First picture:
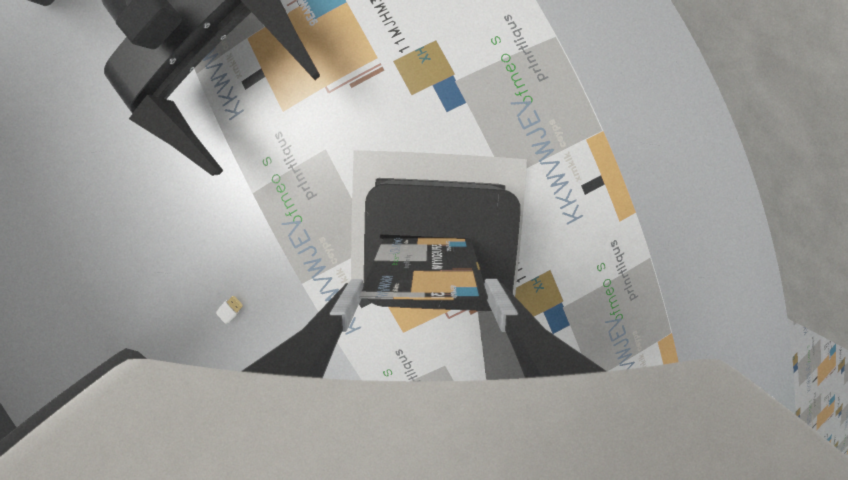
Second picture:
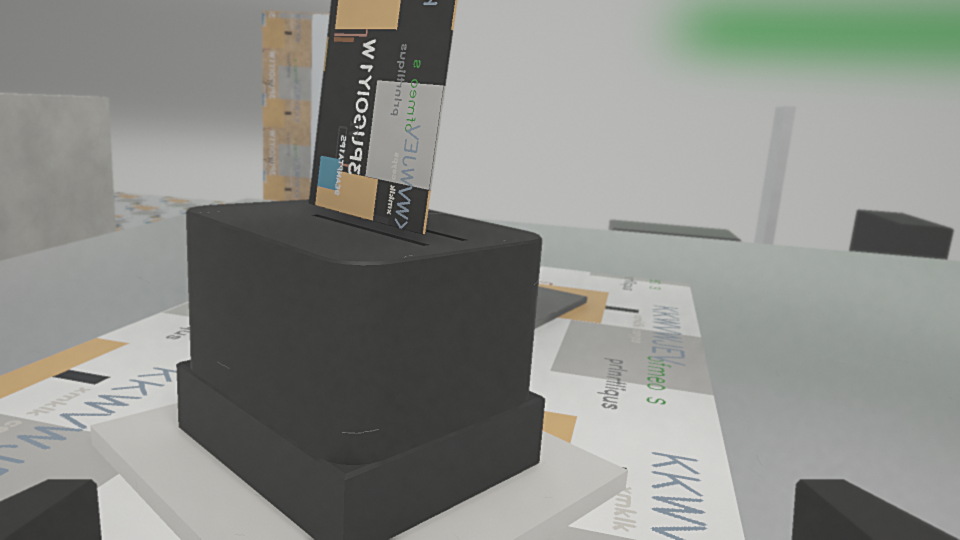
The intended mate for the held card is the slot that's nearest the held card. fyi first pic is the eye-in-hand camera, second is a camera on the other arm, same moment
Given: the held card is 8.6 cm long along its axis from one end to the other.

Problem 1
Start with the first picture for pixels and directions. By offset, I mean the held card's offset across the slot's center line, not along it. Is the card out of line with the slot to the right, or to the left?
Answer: right
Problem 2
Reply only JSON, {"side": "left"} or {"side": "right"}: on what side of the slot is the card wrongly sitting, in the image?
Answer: {"side": "right"}
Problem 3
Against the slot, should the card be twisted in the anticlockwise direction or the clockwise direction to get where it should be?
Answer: clockwise
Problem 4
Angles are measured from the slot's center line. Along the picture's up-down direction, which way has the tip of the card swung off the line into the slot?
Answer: Upward
